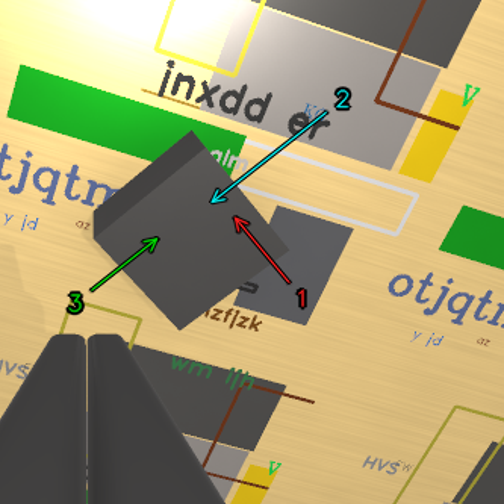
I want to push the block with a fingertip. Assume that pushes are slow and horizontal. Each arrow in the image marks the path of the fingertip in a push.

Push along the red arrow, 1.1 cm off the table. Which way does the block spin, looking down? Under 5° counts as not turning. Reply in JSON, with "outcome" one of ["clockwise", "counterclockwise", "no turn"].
{"outcome": "counterclockwise"}
